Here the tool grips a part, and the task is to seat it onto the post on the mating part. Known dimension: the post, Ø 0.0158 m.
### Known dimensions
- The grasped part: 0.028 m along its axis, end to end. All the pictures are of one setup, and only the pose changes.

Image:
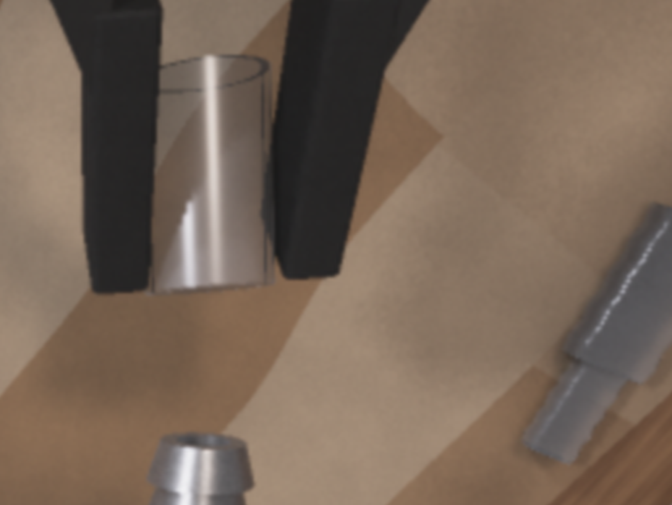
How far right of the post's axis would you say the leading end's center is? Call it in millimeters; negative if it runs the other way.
-0.9
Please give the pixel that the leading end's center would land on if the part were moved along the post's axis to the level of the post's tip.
[197, 434]
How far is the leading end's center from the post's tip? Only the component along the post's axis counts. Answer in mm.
20.9 mm

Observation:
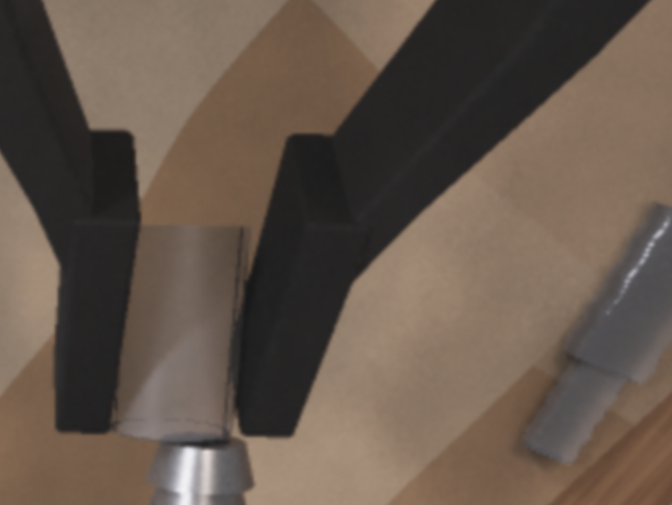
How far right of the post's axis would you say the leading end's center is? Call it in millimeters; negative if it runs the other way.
-5.0
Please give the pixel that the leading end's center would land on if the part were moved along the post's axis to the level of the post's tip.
[168, 436]
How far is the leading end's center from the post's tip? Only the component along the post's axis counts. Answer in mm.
1.0 mm

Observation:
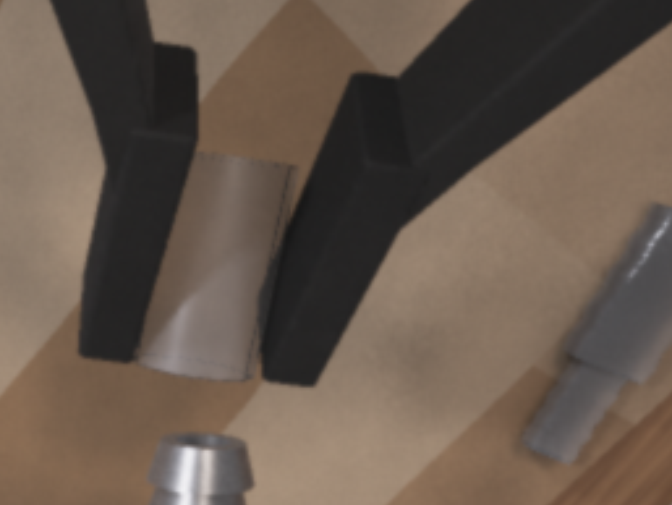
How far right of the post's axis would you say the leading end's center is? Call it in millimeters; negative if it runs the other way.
-2.6
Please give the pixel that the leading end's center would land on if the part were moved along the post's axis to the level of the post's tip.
[185, 434]
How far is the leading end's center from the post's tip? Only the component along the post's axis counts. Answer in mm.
9.9 mm
